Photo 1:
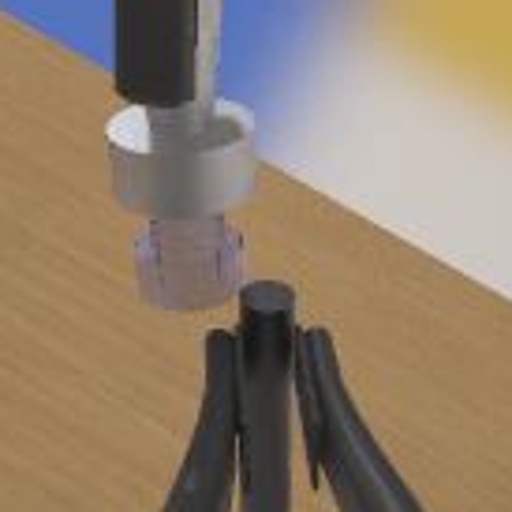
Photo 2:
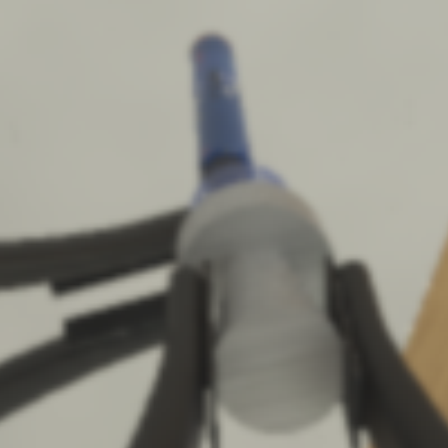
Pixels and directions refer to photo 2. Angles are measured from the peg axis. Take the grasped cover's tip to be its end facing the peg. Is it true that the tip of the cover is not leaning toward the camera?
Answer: Yes

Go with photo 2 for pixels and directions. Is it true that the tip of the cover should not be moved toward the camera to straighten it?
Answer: No

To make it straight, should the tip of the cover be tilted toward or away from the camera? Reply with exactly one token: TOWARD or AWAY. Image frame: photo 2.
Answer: TOWARD

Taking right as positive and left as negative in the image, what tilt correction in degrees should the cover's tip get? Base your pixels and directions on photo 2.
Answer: 1.8°

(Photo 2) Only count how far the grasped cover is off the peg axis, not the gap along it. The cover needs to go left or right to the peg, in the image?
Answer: Left

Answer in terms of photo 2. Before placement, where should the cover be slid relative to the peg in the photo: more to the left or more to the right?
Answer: It should be slid more to the left.

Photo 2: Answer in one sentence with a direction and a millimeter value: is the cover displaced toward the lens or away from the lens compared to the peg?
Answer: It is displaced 13.8 mm toward the lens.
